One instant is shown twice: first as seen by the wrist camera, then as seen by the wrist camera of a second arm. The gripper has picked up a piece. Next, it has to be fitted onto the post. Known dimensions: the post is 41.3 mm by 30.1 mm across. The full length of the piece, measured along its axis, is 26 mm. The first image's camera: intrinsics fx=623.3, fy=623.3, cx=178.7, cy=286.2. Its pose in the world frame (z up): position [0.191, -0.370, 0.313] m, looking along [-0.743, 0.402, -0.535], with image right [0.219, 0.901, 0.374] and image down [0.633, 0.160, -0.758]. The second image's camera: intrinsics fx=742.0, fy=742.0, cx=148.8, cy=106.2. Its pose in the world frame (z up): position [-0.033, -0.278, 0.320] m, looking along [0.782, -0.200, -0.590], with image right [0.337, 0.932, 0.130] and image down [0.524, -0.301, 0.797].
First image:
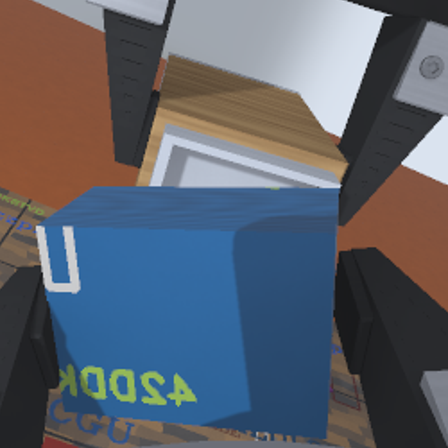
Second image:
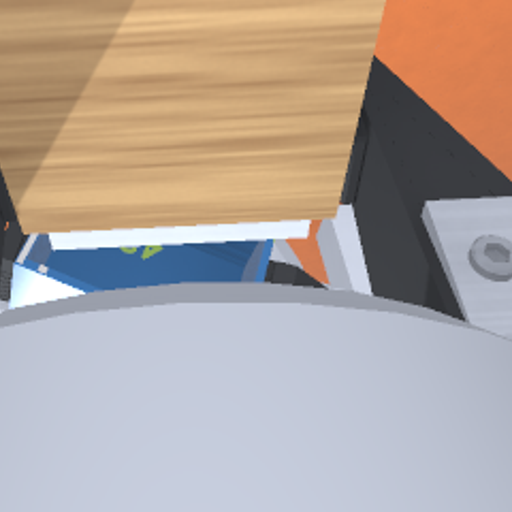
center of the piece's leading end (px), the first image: [214, 274]
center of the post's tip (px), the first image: [232, 220]
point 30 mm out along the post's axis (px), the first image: [241, 281]
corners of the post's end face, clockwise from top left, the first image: [164, 133], [341, 185], [292, 296], [130, 253]
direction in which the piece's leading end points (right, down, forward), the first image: [0.25, -0.39, 0.89]
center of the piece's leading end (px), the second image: [156, 236]
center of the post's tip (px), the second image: [175, 169]
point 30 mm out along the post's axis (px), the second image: [180, 257]
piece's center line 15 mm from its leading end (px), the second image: [143, 273]
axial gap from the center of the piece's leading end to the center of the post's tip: 25 mm
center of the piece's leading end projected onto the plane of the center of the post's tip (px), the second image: [149, 160]
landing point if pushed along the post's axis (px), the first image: [211, 223]
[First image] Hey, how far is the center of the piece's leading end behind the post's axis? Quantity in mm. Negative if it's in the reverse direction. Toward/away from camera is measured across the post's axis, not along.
0
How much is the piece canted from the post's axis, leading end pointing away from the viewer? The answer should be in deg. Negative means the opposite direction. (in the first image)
6
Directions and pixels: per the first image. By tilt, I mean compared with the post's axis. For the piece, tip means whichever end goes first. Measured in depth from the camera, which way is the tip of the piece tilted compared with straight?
Away from the camera
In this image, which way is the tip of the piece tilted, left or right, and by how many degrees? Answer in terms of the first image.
Right, 13 degrees
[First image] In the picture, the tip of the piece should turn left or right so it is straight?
left
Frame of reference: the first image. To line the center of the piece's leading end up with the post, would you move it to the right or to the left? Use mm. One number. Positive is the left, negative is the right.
-5
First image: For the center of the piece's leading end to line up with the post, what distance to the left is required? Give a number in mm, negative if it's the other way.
-5
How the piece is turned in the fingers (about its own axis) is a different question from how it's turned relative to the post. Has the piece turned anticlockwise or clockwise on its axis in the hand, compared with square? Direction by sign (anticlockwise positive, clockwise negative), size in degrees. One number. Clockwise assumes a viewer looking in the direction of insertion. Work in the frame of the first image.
0
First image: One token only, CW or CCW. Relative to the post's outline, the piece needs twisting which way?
CW
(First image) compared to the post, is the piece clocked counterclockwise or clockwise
counterclockwise
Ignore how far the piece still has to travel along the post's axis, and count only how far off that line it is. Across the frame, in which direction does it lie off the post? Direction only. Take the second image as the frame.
left
